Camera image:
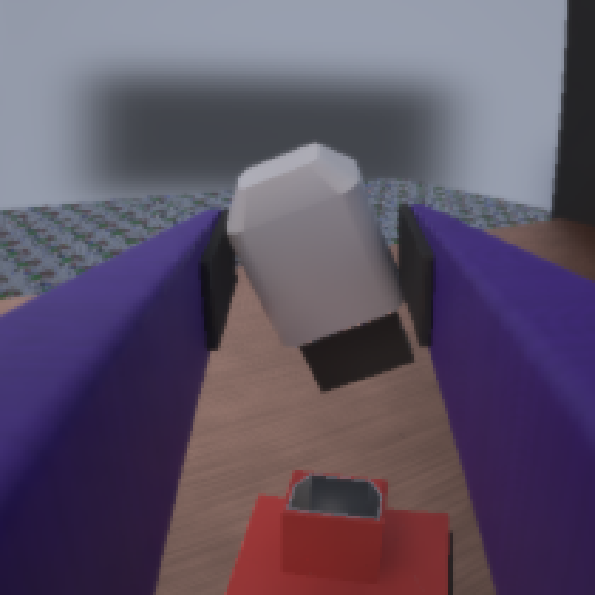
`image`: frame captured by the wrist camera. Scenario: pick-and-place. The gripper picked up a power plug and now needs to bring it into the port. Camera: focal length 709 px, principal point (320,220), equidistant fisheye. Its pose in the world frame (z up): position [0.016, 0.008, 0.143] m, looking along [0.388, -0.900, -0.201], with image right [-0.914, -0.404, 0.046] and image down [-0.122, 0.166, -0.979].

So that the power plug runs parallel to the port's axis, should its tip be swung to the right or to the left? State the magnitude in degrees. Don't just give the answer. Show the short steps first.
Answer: Tip at (366,361)
30 mm back along its center line: (311,239)
If it were straight, that would be at (373,226)
The difference has a component of 61.8 px to the left
At about 5.34 px/mm, that's 61.8 / 5.34 = 11.6 mm
Its tail end leans asin(11.6 / 30) = 23° that way, so its tip points to the right
Answer: Left, 23°
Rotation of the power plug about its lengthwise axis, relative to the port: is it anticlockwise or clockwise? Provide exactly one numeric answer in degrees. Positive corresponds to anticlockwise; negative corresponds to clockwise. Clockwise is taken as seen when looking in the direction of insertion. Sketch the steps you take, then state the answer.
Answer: Across its tip, its midline runs from (321,376) to (411,346)
Matched to the port, that would run from (322,372) to (411,350)
So it's rolled about 9° anticlockwise
Answer: 9
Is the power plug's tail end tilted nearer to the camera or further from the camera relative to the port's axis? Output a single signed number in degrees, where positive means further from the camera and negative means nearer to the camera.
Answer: -5
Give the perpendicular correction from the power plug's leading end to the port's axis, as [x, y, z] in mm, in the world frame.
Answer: [3.7, 3.4, -0.4]
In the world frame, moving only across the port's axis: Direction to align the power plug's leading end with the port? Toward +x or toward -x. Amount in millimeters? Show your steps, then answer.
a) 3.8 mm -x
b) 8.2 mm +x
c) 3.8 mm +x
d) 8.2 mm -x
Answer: Move to the right ≈ -4.7 mm, along [-0.94, -0.34, 0.01]
Move further from the camera ≈ -1.9 mm, along [0.34, -0.93, 0.16]
x: -4.7 × -0.94 + -1.9 × 0.34 = 3.8 mm
Answer: c
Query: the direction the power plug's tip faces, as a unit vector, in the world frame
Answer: [-0.30, -0.34, -0.89]
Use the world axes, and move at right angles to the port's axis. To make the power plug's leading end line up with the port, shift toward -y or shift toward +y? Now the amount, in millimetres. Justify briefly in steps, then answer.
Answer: Move to the right ≈ -4.7 mm, along [-0.94, -0.34, 0.01]
Move further from the camera ≈ -1.9 mm, along [0.34, -0.93, 0.16]
y: -4.7 × -0.34 + -1.9 × -0.93 = 3.4 mm
Answer: +y, 3.4 mm
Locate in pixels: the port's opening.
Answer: (336,495)
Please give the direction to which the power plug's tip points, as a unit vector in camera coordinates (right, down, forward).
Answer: [0.37, 0.85, 0.37]
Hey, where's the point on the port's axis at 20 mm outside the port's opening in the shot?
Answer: (340,428)
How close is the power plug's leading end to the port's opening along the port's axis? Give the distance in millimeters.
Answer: 36.2 mm
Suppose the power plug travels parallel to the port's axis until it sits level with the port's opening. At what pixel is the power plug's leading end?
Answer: (357,491)
